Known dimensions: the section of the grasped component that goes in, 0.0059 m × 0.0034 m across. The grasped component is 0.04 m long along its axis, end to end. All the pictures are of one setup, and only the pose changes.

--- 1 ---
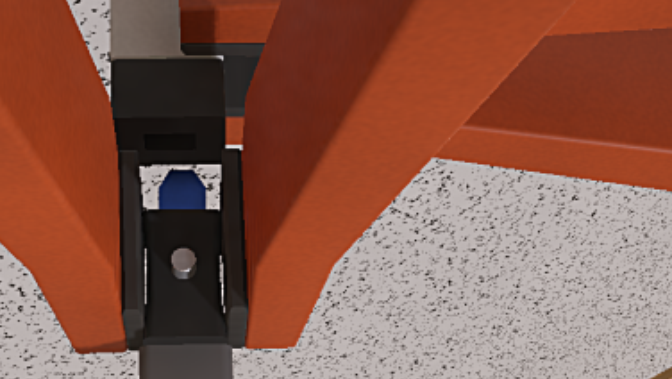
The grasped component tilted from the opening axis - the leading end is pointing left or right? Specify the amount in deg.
0 degrees

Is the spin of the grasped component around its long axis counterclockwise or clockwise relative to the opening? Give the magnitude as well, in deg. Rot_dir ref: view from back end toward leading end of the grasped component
Clockwise, 1 degree
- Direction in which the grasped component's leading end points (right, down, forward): [-0.04, -0.97, 0.25]
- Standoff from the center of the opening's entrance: 2.8 mm

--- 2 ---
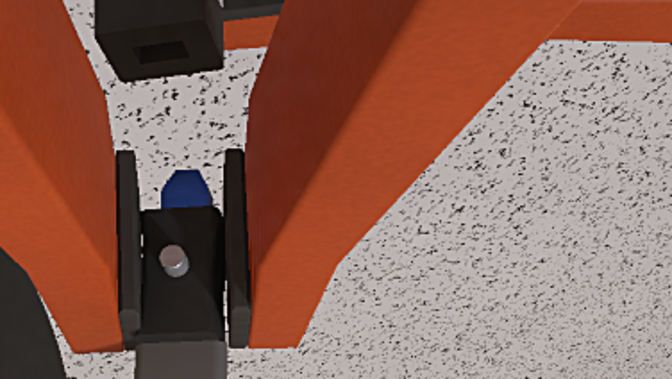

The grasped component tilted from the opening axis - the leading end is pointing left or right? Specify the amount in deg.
Right, 3 degrees

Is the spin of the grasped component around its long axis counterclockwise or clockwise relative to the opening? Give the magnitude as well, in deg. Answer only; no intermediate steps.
Clockwise, 2 degrees
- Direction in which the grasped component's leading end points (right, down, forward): [0.01, -0.96, 0.28]
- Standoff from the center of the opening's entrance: 12.8 mm

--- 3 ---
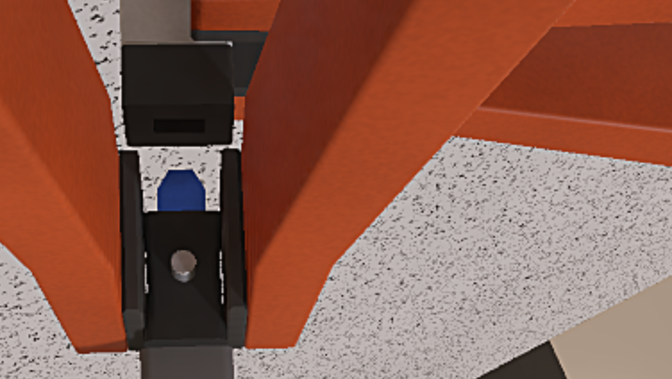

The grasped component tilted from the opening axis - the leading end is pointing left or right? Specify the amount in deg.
0 degrees

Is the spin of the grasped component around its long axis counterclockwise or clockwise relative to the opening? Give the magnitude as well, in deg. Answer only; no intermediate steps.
0 degrees
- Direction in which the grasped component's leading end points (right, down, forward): [-0.05, -0.97, 0.23]
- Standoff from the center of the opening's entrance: 6.3 mm

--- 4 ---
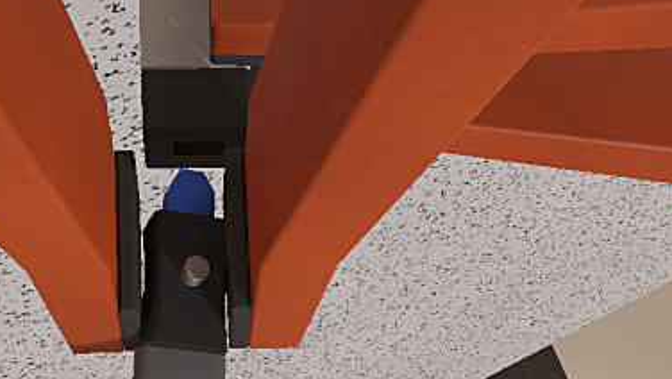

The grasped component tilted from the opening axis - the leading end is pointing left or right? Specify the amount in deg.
Right, 5 degrees

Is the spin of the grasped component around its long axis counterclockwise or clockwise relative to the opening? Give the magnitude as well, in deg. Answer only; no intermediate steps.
Clockwise, 14 degrees
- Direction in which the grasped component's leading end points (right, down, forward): [0.04, -0.98, 0.19]
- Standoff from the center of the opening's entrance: 4.6 mm

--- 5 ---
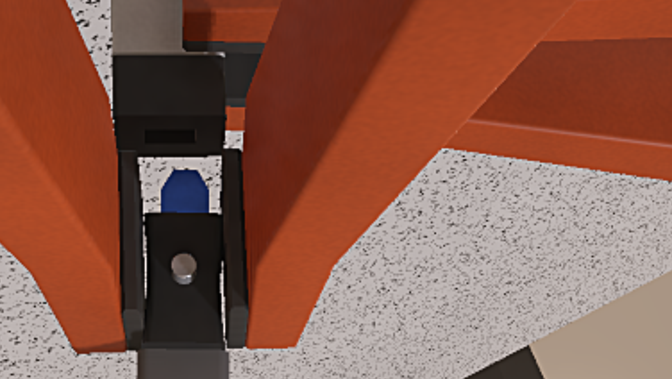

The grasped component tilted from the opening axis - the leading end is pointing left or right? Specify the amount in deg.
Right, 2 degrees

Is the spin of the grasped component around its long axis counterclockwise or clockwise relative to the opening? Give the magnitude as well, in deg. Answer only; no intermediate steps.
Counterclockwise, 1 degree
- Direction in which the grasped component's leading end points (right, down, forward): [-0.01, -0.98, 0.20]
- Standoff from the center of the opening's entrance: 4.8 mm

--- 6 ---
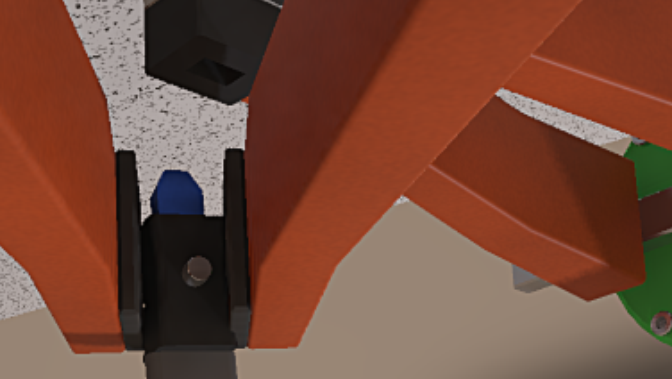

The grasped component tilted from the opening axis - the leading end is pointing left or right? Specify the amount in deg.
Left, 3 degrees

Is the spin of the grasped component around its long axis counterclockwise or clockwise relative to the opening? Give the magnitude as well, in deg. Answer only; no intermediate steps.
Counterclockwise, 20 degrees
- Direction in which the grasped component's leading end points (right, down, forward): [-0.10, -0.98, 0.16]
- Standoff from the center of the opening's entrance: 10.0 mm
